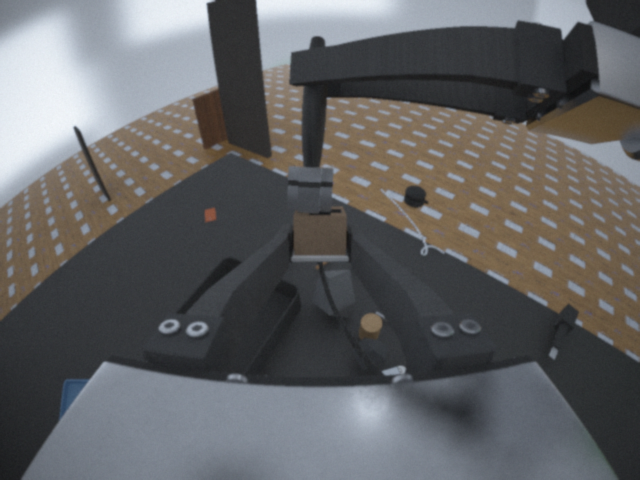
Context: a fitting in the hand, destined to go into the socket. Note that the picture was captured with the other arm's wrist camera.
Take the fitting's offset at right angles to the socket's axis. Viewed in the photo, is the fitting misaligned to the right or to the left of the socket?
Left

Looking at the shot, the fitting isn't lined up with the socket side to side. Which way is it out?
Left

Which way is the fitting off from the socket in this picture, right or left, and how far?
Left, 5.5 mm

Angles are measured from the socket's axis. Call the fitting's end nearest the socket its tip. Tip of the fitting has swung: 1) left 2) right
1

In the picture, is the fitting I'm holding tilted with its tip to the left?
Yes

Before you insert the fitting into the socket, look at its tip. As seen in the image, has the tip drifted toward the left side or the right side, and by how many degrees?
The left side, 3 degrees
